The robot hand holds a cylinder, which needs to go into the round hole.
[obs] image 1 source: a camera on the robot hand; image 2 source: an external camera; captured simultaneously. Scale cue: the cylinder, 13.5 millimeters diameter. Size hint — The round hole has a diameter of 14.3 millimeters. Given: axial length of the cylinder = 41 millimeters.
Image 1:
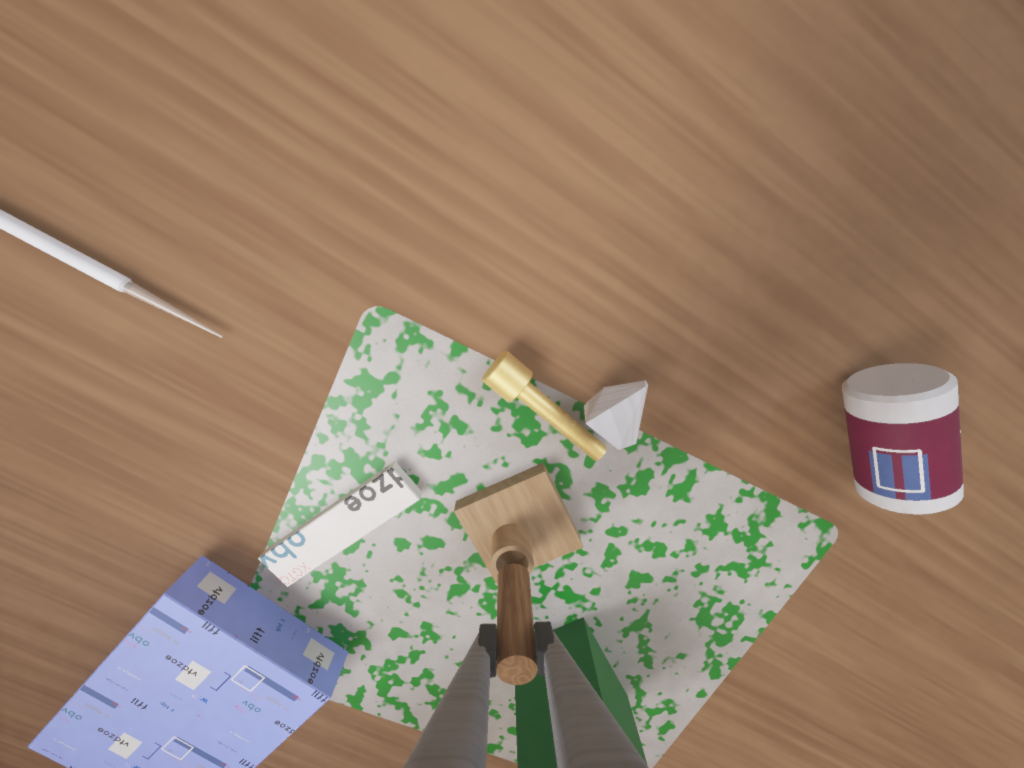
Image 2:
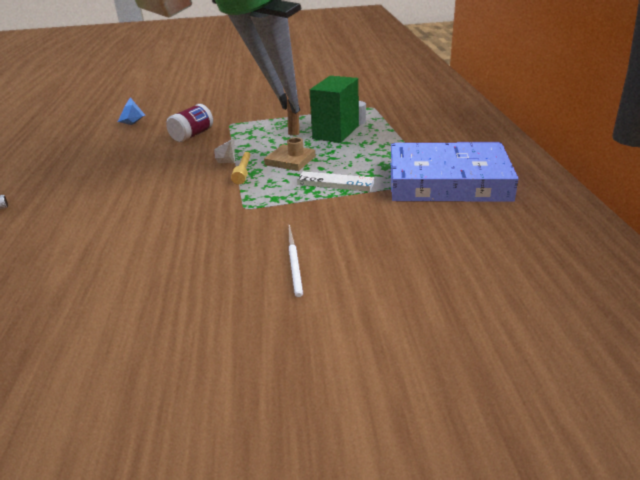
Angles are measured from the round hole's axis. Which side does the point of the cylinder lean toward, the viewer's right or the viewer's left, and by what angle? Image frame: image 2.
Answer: The viewer's left, 3°
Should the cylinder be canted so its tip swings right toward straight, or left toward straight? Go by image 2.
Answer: Right
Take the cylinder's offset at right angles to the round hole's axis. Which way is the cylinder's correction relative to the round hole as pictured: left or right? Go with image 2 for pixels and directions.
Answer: Right
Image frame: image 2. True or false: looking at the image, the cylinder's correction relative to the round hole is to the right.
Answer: True
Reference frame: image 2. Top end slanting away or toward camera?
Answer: away
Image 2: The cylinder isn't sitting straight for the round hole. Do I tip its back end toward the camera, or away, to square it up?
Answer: Toward
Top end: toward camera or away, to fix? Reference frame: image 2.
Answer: toward
